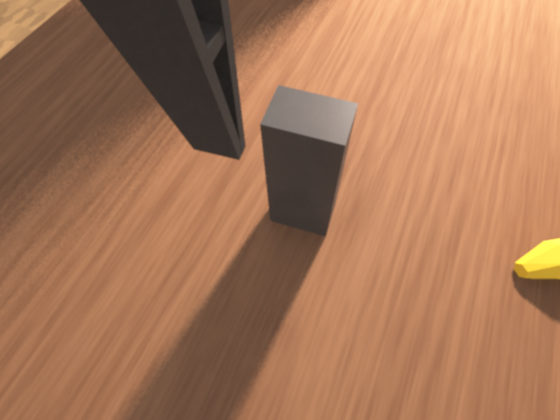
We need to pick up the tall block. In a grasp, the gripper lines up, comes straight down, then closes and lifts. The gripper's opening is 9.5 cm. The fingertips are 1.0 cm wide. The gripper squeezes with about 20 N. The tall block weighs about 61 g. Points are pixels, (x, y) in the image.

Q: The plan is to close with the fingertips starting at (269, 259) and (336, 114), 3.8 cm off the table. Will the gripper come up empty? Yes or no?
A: No
